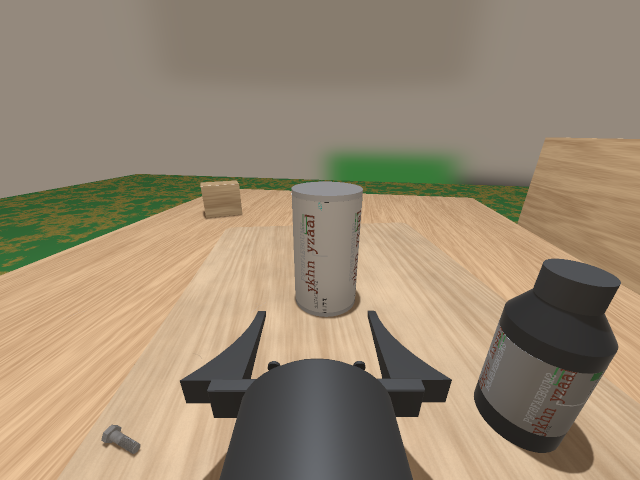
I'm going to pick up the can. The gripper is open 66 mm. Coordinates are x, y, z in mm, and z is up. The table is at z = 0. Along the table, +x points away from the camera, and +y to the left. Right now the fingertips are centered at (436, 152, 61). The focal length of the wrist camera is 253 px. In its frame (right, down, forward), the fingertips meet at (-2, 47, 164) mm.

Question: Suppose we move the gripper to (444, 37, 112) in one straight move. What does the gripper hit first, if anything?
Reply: The bottle
